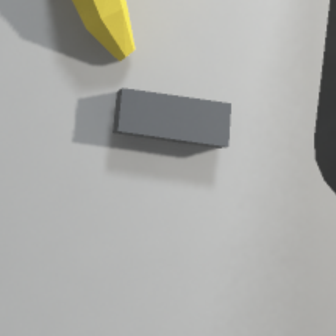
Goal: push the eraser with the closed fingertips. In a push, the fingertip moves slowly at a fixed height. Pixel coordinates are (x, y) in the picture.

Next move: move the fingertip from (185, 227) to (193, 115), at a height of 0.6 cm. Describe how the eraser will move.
It slides, and turns counterclockwise by about 30° (seen from above).
